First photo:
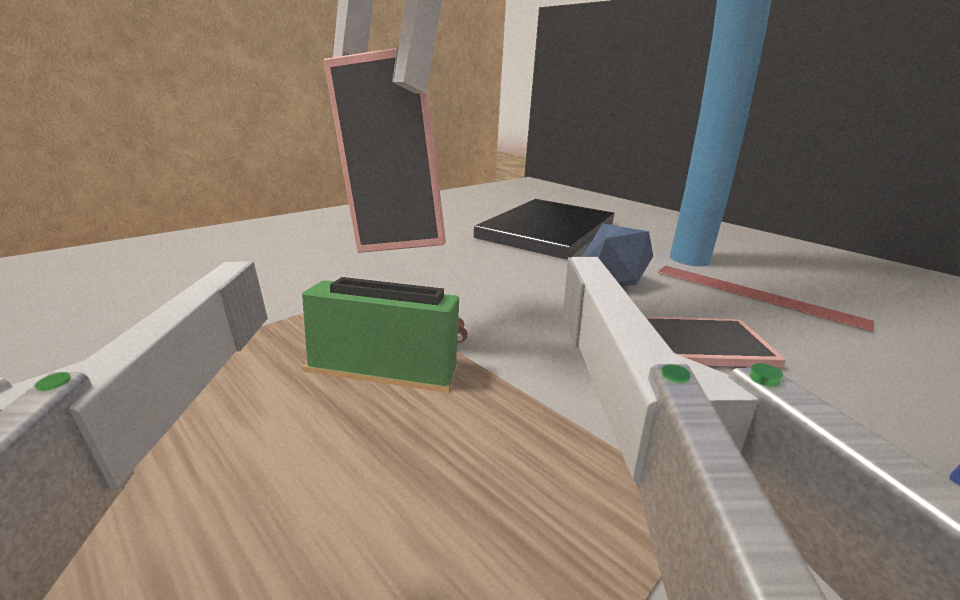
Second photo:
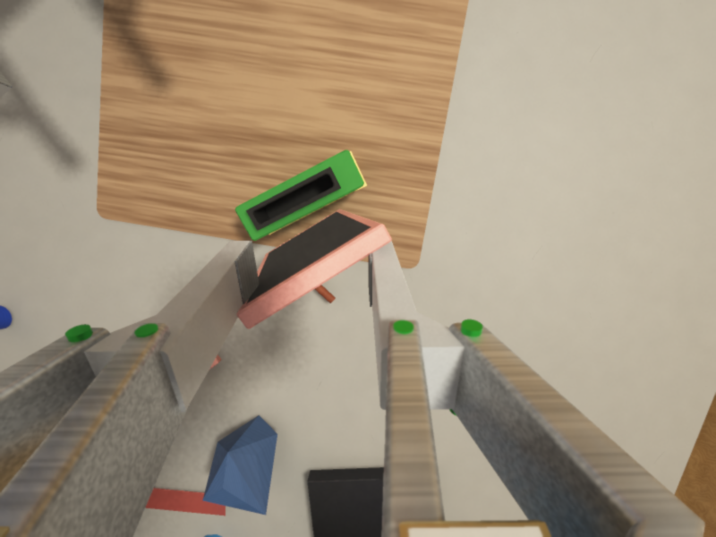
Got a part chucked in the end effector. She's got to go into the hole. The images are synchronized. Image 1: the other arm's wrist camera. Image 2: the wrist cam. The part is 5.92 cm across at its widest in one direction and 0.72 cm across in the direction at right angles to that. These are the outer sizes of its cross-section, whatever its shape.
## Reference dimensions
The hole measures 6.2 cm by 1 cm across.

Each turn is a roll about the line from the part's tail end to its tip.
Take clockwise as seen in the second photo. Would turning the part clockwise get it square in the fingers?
yes
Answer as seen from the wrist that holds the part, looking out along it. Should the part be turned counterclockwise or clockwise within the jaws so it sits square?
clockwise
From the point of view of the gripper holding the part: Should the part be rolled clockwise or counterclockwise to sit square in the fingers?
clockwise
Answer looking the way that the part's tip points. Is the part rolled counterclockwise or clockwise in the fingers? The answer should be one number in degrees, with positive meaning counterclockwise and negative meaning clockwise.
30
